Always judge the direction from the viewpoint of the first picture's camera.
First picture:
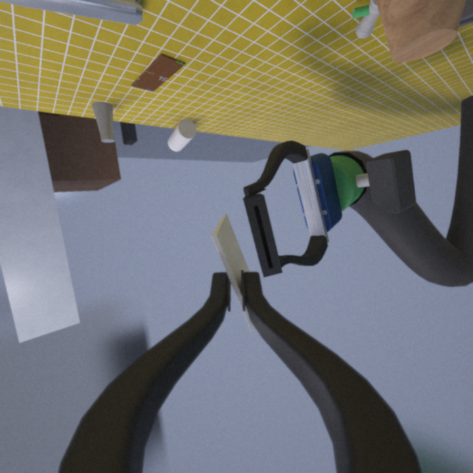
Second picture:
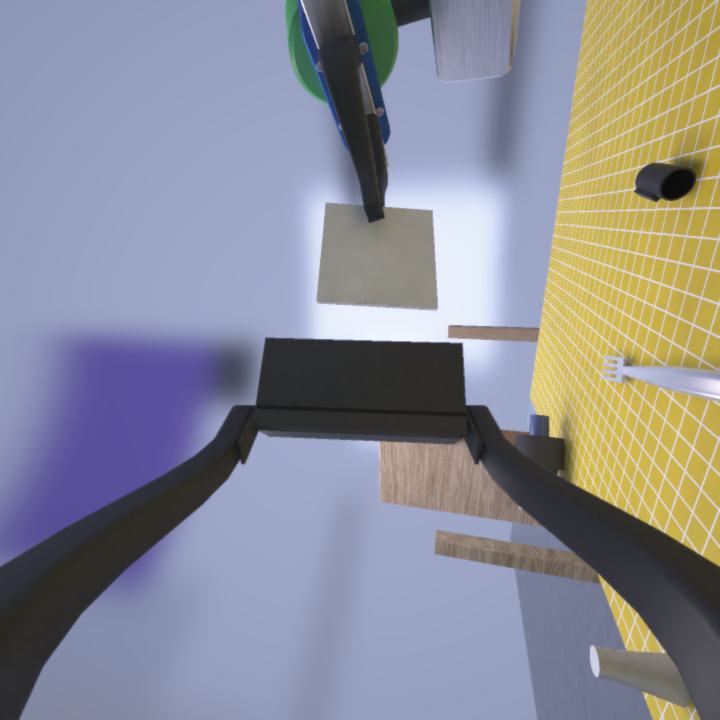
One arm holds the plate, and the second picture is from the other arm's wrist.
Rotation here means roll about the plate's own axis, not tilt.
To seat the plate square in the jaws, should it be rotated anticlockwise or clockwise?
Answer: clockwise
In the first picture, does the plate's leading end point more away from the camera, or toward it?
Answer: away
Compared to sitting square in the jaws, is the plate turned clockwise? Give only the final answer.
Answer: no
